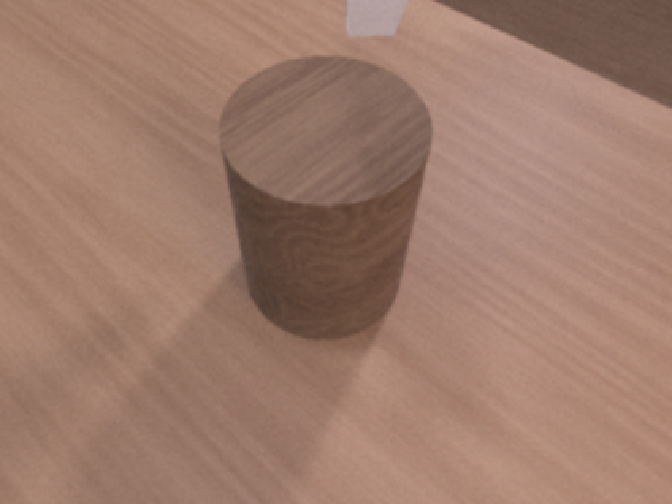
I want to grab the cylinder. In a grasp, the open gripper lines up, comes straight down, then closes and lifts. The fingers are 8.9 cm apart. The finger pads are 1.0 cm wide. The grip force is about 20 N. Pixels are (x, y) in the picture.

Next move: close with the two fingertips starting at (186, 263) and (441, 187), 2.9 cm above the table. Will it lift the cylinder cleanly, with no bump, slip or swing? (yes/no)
yes
